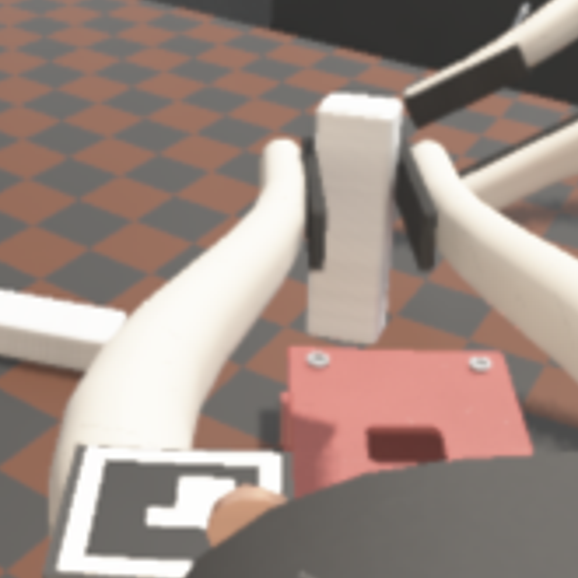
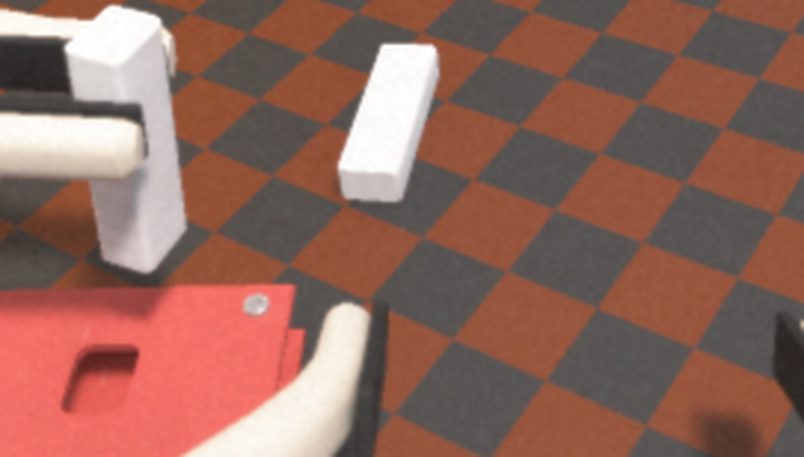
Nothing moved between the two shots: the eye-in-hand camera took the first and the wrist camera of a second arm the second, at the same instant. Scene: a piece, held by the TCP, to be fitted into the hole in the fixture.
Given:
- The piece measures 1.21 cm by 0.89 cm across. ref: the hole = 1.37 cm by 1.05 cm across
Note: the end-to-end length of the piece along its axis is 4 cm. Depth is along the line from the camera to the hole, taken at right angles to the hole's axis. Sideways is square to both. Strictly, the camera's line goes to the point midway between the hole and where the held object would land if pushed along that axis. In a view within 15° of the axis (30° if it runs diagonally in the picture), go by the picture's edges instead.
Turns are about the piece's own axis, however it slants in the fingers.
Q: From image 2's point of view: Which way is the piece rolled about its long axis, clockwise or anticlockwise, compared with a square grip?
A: Clockwise

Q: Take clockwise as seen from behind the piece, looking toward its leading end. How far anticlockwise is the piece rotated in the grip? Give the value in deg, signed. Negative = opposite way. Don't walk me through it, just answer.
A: -18
